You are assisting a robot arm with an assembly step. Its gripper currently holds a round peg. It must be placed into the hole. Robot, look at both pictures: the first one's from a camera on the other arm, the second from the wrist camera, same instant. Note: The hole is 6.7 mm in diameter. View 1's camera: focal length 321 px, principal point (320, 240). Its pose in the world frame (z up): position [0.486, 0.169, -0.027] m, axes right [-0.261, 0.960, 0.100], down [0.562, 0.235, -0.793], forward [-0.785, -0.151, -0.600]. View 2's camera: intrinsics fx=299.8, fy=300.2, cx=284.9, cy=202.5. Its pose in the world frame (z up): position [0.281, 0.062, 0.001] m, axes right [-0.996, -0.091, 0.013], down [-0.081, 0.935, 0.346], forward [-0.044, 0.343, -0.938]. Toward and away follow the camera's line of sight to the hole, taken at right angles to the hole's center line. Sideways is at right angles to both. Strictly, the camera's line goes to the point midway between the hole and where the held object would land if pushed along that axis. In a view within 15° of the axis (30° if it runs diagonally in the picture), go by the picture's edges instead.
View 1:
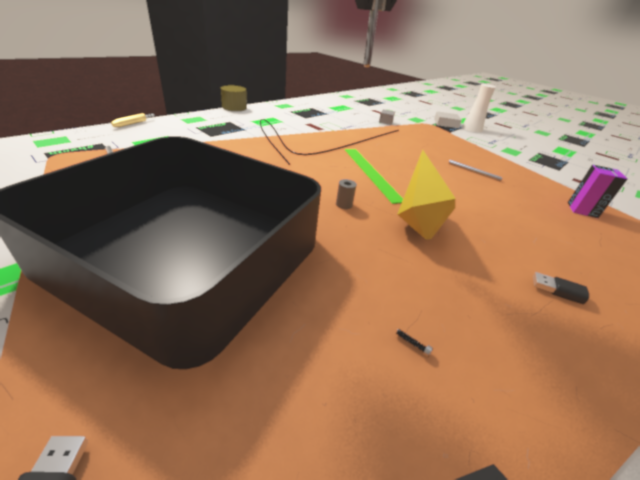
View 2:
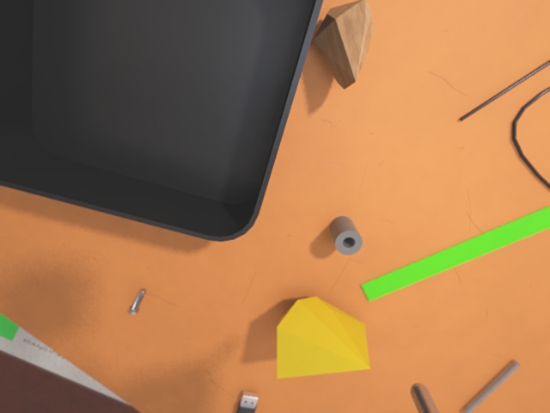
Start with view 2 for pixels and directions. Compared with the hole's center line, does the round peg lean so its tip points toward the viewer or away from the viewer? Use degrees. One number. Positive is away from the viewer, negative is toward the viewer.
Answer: 2
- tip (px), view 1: (366, 67)
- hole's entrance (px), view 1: (347, 183)
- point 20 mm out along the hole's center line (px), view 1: (351, 161)
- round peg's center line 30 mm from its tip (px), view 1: (373, 14)
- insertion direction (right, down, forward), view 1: [-0.10, 0.79, 0.60]
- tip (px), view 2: (416, 385)
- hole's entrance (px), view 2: (348, 243)
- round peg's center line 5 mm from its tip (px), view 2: (423, 401)
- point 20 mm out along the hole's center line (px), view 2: (357, 261)
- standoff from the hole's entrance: 89 mm
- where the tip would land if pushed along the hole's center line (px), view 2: (350, 242)
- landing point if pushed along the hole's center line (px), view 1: (347, 182)
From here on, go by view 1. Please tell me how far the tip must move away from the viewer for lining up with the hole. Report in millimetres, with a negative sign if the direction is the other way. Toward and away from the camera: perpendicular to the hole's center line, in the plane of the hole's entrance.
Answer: -1
